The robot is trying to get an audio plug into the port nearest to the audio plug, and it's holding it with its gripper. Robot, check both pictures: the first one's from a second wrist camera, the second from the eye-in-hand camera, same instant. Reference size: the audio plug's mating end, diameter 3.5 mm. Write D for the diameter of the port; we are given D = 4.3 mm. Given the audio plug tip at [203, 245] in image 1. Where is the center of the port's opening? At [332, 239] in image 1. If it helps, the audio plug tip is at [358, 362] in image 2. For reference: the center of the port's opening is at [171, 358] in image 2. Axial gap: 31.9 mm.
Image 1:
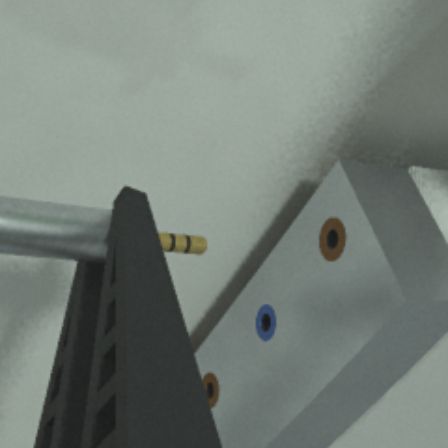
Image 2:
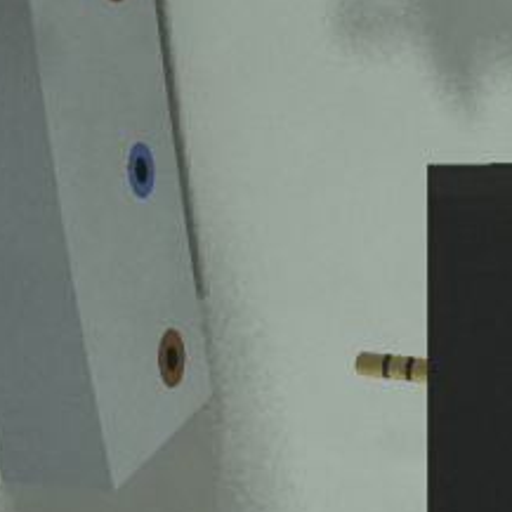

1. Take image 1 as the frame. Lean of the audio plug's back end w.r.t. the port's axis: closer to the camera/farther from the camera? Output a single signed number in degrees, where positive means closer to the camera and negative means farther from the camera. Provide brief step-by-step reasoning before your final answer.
Tip at [203, 245]
30 mm back along its center line: [64, 231]
If it were straight, that would be at [55, 233]
The difference has a component of 7.4 px closer to the camera
At about 1.97 px/mm, that's 7.4 / 1.97 = 3.8 mm
Its back end leans asin(3.8 / 30) = 7° that way, so its tip points farther from the camera
Final answer: 7
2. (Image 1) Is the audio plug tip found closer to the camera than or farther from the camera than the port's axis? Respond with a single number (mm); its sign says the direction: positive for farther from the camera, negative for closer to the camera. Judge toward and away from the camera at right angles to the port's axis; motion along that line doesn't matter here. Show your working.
Image 1: tip at [203, 245], port at [332, 239]
Image 2: tip at [358, 362], port at [171, 358]
Let g be the gap along the axis, d the offset away from image 1's camera, and s the offset downward in image 1
s ≈ 3.2 mm
In image 1 it looks 24.2 mm out along the axis: 0.8 g + 0.6 d - 0.01 s = 24.2
In image 2 it looks 0.7 mm across the axis (down is positive): -0.94 d - 0.35 s = 0.7
Solving: g = 31.7 mm, d = -1.9 mm
Final answer: -1.9
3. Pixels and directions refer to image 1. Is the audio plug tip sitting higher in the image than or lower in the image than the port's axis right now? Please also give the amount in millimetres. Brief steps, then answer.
Tip at [203, 245], port at [332, 239]
Gap along the axis ≈ 31.9 mm
Pushed straight in, it lands at [336, 254]
Its miss has a component of 15.1 px down in the image
Scale that way ≈ 4.78 px/mm
Offset = 15.1 / 4.78 = 3.2 mm
Final answer: Lower, 3.2 mm
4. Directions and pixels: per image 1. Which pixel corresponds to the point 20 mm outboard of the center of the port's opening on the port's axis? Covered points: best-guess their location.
[252, 233]
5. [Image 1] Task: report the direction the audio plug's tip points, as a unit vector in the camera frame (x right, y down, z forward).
[0.85, 0.16, 0.51]
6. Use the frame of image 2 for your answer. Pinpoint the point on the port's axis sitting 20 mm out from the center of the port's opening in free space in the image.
[290, 358]
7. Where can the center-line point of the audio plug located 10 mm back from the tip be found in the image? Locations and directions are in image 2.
[424, 370]
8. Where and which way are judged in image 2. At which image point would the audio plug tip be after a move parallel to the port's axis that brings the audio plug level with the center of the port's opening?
[161, 362]
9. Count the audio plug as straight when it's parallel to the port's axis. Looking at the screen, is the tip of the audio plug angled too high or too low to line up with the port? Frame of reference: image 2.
Too high
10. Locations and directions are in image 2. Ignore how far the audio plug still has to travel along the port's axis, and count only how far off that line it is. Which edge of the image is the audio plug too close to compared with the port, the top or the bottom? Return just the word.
bottom
